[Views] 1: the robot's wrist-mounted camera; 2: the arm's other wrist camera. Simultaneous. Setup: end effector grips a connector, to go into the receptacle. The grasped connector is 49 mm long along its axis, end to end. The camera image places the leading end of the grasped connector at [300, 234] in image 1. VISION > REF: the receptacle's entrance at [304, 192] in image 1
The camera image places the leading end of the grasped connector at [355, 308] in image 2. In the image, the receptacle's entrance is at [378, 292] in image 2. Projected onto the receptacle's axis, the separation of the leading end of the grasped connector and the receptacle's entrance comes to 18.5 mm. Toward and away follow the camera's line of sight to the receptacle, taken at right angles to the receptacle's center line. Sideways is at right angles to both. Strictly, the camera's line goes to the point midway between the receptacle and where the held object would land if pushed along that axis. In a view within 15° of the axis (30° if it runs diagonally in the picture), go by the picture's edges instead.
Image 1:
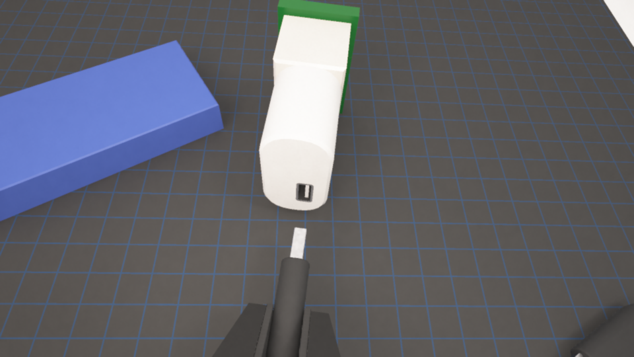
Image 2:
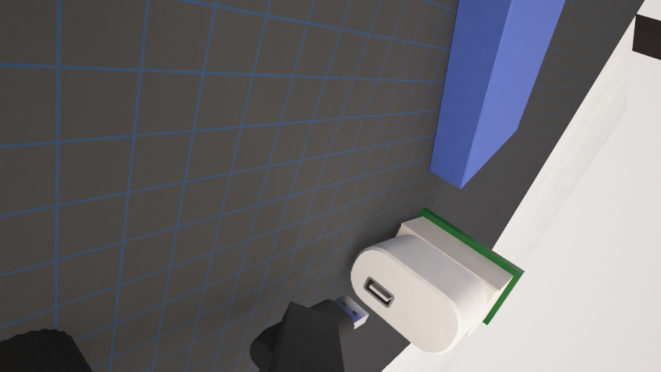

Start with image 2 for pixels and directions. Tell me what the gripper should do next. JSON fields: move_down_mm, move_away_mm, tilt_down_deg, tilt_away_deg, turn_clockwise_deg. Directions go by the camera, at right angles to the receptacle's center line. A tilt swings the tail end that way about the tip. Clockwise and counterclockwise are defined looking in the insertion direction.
{"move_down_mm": -0.9, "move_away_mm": -0.4, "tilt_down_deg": 0, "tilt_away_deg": 0, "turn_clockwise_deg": 0}
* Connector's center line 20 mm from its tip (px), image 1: [292, 286]
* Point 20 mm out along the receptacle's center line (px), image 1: [297, 238]
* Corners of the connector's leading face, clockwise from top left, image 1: [294, 226], [306, 228], [305, 241], [293, 240]
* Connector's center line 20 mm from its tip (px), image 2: [323, 325]
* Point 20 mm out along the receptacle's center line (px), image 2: [352, 306]
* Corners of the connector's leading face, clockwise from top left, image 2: [346, 293], [369, 314], [364, 322], [341, 302]
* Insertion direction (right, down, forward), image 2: [0.59, -0.07, 0.81]
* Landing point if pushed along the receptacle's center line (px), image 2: [378, 294]
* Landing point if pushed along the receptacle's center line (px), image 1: [306, 192]
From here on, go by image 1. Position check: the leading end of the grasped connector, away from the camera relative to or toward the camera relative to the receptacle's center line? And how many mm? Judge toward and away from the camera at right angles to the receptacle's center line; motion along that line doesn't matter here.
0.7 mm toward
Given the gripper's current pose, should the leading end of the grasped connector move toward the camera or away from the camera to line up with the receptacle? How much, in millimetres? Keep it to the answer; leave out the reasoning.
0.7 mm away
